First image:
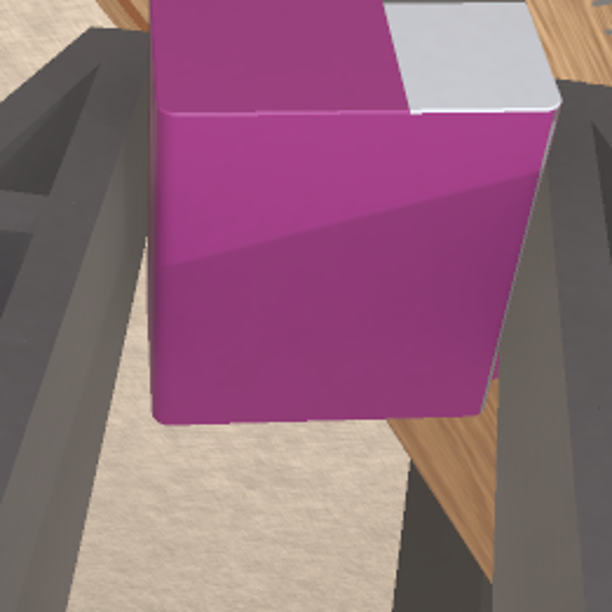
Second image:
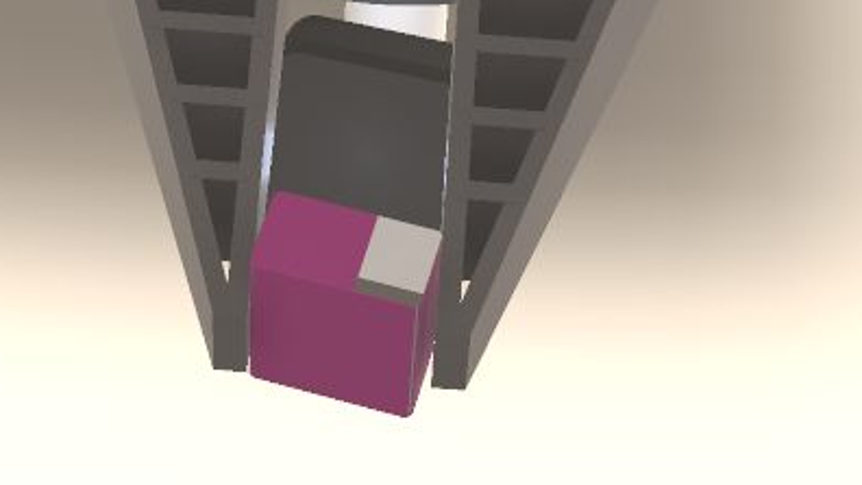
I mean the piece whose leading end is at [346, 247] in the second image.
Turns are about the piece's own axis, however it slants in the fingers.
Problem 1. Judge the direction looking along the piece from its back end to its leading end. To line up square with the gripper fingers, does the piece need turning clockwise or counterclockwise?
Clockwise
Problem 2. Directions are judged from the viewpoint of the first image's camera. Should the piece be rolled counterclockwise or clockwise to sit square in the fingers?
Clockwise
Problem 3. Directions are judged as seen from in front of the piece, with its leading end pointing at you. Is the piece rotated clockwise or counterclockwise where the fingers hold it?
Clockwise
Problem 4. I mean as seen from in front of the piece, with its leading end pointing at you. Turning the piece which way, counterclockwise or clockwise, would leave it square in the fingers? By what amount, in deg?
12 degrees counterclockwise
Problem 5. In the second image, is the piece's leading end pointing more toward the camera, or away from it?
Toward
